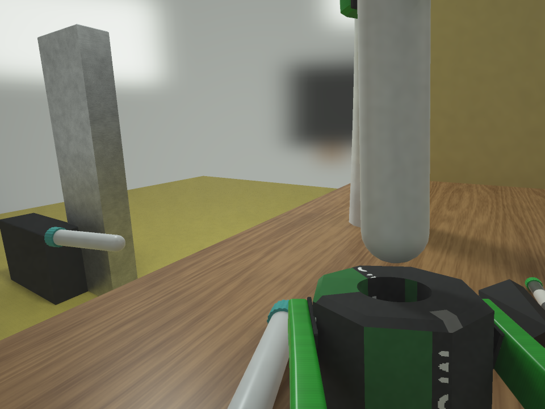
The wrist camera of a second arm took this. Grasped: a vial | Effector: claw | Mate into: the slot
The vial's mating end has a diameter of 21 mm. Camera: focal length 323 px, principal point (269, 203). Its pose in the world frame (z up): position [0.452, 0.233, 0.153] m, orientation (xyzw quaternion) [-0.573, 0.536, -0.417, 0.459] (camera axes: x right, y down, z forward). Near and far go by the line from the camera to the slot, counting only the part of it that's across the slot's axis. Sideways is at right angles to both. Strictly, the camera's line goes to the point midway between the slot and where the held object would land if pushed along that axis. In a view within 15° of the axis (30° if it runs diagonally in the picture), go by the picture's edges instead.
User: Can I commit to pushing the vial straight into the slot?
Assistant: Yes. It's lined up and straight, so slide it straight in.

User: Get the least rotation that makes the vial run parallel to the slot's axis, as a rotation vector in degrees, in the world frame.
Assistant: [0, 0, 0]

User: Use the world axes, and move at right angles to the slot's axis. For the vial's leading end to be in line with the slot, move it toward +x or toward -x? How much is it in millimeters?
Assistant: 0.1 mm +x

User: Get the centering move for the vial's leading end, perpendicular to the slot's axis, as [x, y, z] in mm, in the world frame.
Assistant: [0.1, 0.3, 0.0]
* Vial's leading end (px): (394, 261)
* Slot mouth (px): (393, 288)
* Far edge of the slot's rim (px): (393, 277)
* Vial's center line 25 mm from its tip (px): (393, 185)
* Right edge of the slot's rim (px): (432, 291)
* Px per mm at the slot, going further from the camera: 1.0
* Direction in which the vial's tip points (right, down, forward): [0.04, 0.99, 0.09]
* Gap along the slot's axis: 9.1 mm
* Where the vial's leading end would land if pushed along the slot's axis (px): (394, 288)
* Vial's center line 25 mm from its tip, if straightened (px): (393, 185)
